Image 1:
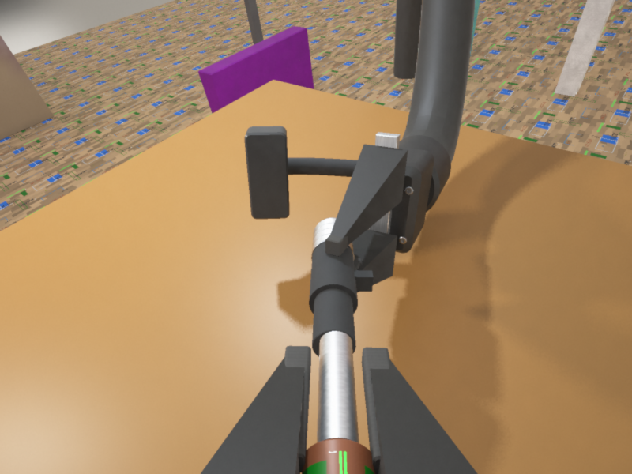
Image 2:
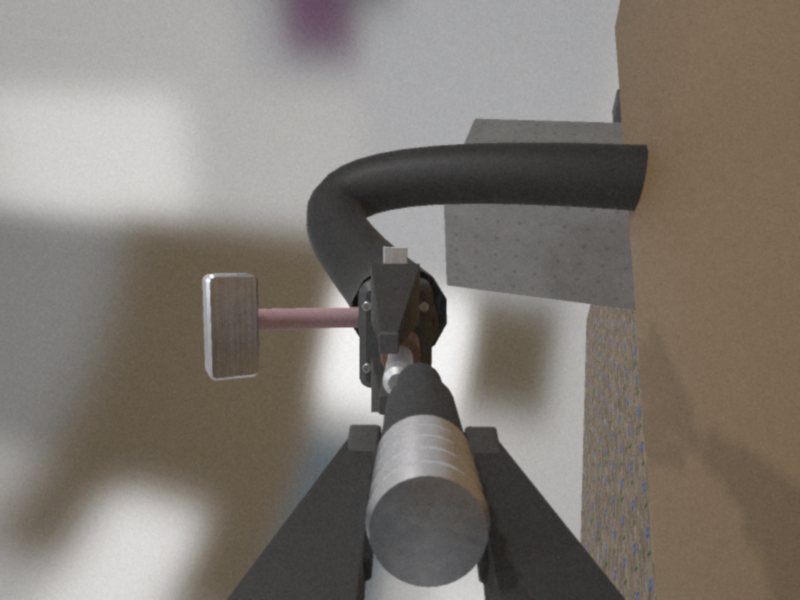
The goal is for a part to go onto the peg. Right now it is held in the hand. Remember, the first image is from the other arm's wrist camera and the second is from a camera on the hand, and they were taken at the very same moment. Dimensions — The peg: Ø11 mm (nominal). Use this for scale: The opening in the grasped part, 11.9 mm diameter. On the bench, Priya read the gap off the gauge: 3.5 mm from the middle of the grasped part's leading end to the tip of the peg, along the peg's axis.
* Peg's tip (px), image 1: (335, 338)
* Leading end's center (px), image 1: (333, 346)
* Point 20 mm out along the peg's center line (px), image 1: (335, 301)
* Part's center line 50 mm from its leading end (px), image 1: (332, 268)
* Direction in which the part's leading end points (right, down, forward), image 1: [-0.03, 0.50, -0.86]
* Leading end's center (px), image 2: (419, 384)
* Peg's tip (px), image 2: (397, 383)
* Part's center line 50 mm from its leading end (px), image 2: (423, 445)
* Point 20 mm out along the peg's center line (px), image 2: (396, 401)
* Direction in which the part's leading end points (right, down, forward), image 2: [0.02, -0.11, 0.99]
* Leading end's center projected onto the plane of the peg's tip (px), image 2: (419, 382)
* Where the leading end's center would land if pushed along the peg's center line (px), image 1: (334, 354)
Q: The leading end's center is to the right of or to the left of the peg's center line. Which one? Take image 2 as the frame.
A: Right
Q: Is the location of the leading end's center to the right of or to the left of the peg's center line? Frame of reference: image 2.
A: Right
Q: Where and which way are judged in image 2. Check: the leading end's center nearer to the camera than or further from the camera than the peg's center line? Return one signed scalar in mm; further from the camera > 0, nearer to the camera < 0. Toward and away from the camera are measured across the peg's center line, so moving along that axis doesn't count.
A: -0.5
